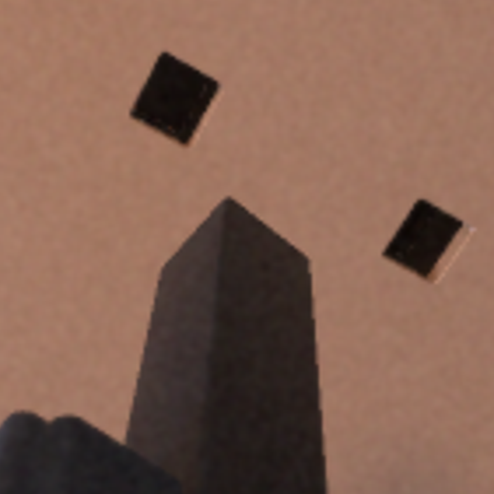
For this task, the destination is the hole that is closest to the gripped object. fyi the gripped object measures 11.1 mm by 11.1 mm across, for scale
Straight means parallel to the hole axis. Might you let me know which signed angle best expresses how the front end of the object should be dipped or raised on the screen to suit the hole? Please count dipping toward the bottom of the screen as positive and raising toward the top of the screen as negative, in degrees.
+11°

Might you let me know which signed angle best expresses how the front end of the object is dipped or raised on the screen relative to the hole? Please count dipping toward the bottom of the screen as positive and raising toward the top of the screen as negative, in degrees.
-11°

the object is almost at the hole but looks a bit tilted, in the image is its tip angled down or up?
its tip is angled up.

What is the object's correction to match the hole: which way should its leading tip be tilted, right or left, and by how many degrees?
Left, 9 degrees

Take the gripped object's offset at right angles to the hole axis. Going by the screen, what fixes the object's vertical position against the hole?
Bring it higher

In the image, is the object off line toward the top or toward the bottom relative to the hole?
Toward the bottom

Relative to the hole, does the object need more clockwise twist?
No.
